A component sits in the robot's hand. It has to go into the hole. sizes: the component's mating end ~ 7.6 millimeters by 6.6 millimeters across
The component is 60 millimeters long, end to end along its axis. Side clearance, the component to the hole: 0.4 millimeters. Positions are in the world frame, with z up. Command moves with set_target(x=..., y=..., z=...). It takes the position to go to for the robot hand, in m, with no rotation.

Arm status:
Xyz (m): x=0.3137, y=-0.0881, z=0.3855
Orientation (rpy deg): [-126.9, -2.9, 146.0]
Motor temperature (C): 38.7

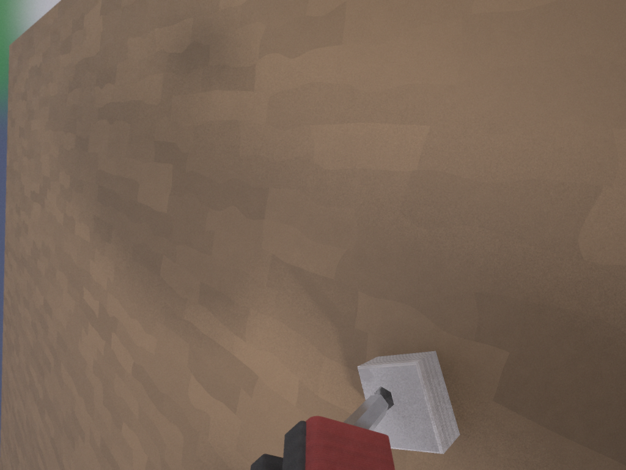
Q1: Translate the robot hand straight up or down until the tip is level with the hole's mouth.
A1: set_target(x=0.3137, y=-0.0881, z=0.3788)
